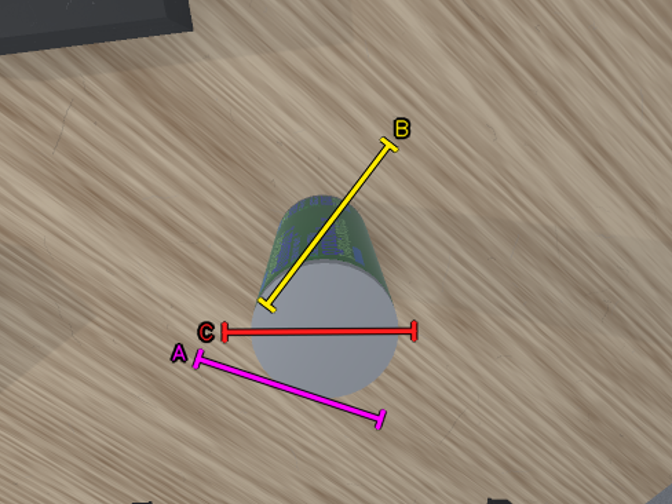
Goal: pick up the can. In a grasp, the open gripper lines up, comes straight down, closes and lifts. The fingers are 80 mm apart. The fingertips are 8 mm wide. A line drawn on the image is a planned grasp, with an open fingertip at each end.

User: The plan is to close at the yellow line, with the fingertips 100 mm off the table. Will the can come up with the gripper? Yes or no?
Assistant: No
